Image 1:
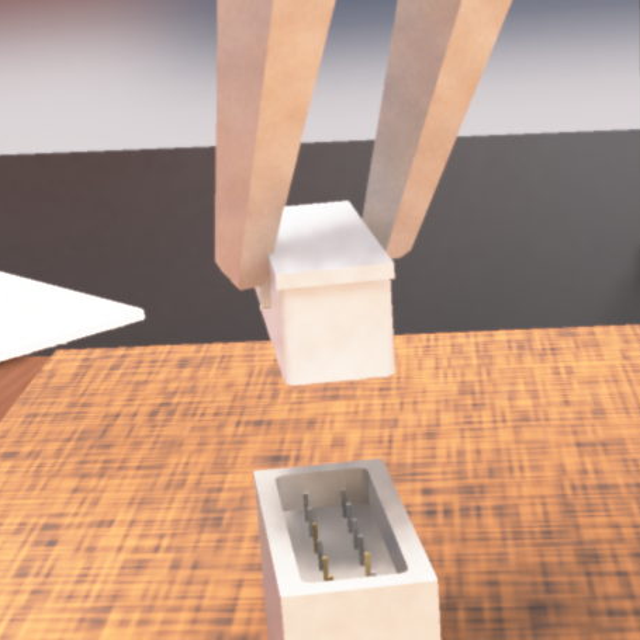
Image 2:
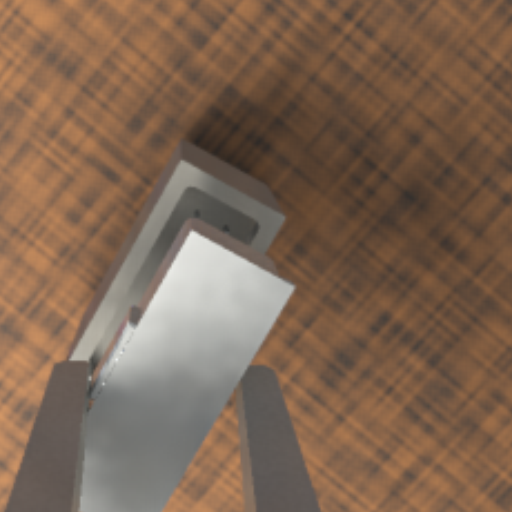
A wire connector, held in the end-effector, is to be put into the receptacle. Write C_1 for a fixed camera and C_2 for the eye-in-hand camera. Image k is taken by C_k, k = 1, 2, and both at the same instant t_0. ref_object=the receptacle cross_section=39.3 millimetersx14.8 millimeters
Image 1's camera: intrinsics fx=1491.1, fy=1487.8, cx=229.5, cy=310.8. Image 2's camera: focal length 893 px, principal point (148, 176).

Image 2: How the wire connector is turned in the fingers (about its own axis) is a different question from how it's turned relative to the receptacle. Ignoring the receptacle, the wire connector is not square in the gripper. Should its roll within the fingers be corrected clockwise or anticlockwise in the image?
Anticlockwise

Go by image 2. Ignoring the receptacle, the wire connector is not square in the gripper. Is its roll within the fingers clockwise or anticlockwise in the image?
Clockwise

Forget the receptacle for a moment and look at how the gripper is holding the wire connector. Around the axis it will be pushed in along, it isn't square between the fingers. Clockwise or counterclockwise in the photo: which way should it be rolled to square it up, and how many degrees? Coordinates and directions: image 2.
counterclockwise, 27.4 degrees
